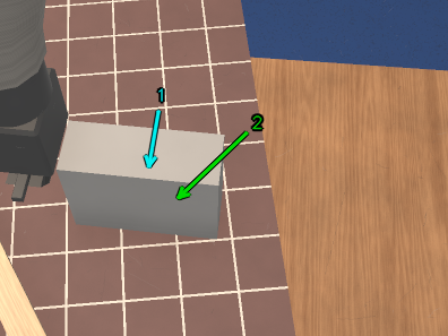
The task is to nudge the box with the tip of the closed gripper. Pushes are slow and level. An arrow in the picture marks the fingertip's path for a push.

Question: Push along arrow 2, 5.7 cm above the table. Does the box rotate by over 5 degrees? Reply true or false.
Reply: true
